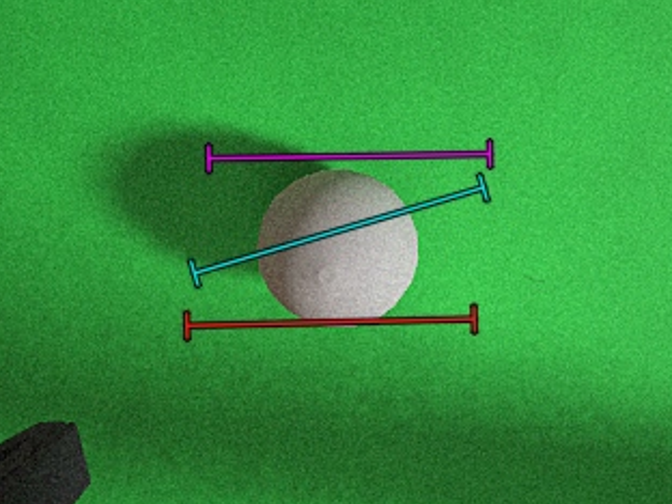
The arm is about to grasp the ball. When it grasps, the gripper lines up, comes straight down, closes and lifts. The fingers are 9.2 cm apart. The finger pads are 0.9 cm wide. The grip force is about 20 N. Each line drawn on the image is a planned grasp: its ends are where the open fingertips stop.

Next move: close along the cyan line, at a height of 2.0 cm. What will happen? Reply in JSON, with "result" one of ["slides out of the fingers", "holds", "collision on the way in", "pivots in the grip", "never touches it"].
{"result": "holds"}
